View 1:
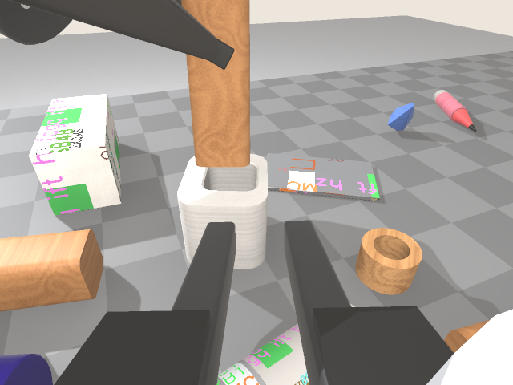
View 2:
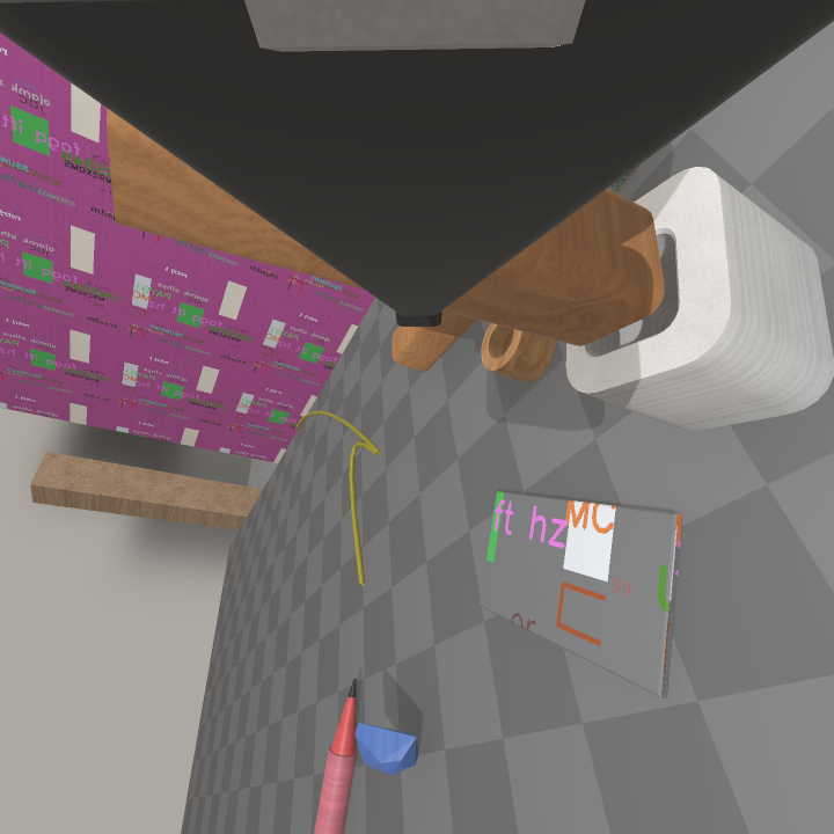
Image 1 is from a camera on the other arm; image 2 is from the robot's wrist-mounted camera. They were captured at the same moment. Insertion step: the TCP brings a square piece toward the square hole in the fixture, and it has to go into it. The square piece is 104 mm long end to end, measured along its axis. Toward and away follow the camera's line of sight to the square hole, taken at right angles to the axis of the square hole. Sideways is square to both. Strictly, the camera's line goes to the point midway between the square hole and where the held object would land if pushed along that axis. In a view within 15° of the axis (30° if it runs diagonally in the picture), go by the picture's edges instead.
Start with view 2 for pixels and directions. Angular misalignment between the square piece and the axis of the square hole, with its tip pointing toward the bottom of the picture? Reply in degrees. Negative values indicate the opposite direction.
-5

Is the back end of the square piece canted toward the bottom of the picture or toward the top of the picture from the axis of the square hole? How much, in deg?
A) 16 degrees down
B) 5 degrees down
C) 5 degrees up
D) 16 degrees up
B

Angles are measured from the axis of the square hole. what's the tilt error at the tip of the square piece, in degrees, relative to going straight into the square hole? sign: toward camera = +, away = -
-6°

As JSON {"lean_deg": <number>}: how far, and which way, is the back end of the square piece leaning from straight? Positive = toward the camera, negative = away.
{"lean_deg": 6}

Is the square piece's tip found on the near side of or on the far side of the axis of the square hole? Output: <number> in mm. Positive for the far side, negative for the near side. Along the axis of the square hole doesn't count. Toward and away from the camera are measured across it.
-3.6
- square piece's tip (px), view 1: [224, 156]
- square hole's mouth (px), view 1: [231, 175]
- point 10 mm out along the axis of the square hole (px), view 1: [230, 159]
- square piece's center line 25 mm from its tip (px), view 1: [222, 110]
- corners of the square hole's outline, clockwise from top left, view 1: [209, 161], [257, 162], [256, 190], [201, 189]
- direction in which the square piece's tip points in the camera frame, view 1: [-0.01, 0.88, 0.47]
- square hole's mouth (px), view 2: [623, 296]
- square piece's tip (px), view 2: [606, 280]
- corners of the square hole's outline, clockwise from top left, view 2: [582, 275], [671, 223], [676, 324], [581, 361]
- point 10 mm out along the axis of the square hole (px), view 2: [597, 283]
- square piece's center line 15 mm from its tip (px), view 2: [563, 264]
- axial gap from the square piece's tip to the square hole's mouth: 10.8 mm
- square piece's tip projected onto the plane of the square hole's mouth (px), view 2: [635, 295]
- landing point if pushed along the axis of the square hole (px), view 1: [224, 173]

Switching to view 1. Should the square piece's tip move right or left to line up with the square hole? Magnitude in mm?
3.4 mm right
